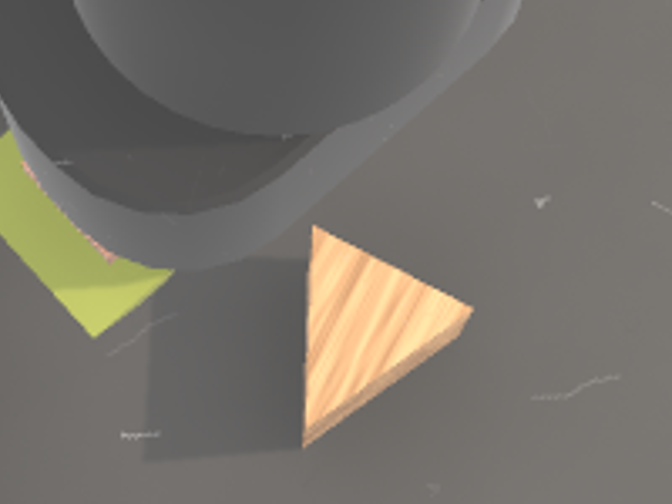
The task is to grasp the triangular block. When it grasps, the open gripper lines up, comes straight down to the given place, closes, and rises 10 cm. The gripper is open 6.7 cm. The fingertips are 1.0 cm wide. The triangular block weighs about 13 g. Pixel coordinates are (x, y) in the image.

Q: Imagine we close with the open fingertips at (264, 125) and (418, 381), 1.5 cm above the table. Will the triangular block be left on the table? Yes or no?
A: No
